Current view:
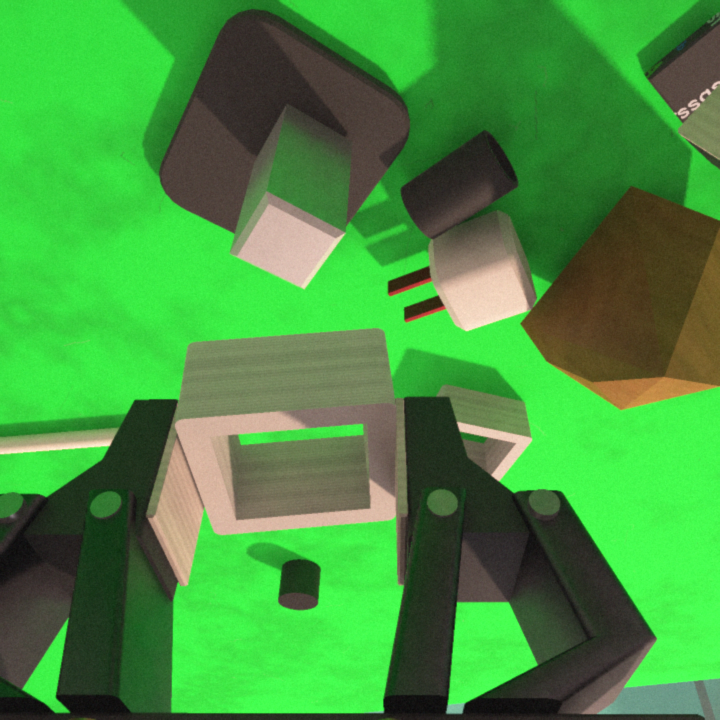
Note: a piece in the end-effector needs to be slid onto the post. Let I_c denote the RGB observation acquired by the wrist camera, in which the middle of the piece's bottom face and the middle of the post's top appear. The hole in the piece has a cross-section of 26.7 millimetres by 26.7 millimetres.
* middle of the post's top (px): (285, 247)
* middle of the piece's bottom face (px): (296, 399)
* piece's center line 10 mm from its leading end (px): (296, 438)
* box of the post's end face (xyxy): [237, 203, 335, 286]
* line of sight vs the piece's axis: 49°
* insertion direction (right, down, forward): [0.02, -0.71, 0.70]
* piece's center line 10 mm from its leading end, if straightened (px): (291, 438)
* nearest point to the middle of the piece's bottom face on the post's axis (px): (264, 364)
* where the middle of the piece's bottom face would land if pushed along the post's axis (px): (310, 281)
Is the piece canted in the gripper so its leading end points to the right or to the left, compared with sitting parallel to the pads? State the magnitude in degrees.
5° left
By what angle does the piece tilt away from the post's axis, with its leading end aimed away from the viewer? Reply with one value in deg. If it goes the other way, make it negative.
2
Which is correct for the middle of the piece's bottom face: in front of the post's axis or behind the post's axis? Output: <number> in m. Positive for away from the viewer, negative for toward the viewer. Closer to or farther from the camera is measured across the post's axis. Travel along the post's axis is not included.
0.009
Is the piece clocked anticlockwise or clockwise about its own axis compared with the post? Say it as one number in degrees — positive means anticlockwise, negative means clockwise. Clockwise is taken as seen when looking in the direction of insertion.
34
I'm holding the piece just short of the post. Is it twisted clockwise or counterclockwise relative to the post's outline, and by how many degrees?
Counterclockwise, 34 degrees.
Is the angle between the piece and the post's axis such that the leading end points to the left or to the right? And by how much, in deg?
6° left
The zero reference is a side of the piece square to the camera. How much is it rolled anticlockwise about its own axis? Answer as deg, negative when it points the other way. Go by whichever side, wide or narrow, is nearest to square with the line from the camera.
6
